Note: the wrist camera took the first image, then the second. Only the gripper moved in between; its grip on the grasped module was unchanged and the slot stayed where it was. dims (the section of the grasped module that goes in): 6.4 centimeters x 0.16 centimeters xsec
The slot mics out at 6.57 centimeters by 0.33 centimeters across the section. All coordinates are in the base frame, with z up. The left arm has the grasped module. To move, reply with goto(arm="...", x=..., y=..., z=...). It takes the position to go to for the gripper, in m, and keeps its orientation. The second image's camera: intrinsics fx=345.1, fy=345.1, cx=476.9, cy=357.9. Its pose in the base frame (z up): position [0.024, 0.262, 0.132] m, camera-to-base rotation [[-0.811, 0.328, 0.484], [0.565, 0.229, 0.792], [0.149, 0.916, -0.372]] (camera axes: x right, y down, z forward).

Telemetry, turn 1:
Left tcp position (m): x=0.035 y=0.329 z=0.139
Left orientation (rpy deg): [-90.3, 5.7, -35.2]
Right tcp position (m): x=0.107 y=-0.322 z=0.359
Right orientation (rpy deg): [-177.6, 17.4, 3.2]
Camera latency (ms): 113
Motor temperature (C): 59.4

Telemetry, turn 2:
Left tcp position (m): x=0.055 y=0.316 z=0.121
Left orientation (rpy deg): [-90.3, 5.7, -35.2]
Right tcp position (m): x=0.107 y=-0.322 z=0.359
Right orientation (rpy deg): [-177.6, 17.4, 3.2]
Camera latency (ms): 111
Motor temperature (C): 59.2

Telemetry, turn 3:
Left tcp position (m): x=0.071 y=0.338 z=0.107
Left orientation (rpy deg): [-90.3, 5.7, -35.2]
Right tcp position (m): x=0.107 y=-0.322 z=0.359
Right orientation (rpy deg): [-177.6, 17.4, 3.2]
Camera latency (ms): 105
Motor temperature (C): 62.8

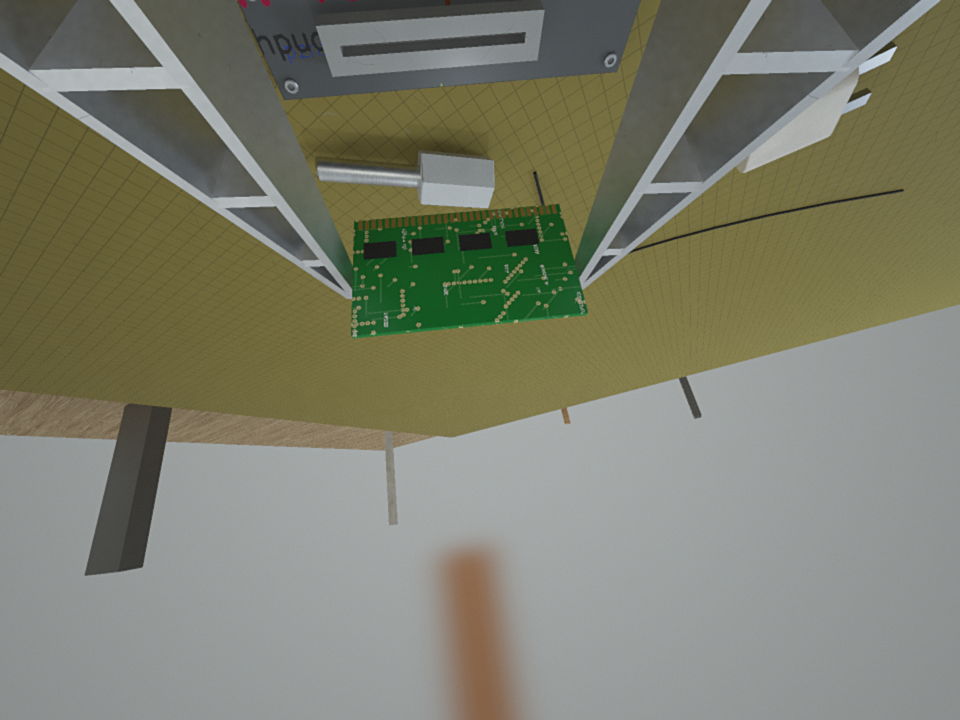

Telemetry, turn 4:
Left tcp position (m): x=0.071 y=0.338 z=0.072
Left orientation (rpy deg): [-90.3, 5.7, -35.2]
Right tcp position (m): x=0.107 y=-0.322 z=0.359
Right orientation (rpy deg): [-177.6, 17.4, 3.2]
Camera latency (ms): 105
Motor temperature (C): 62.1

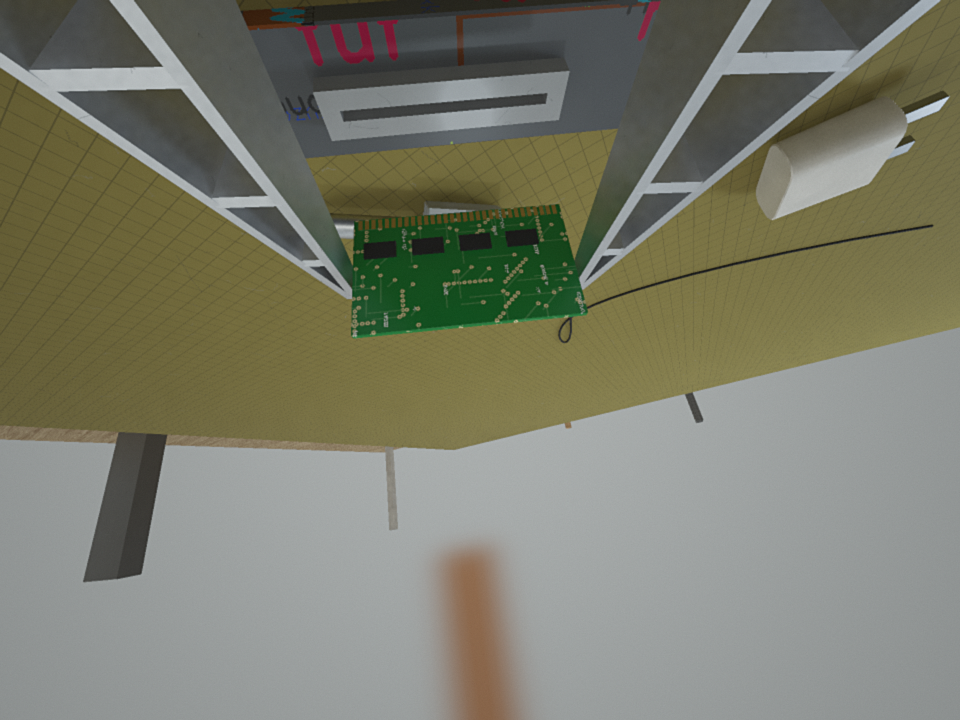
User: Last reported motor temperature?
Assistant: 62.1 C
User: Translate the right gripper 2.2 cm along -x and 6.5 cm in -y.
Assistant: goto(arm="right", x=0.085, y=-0.387, z=0.359)
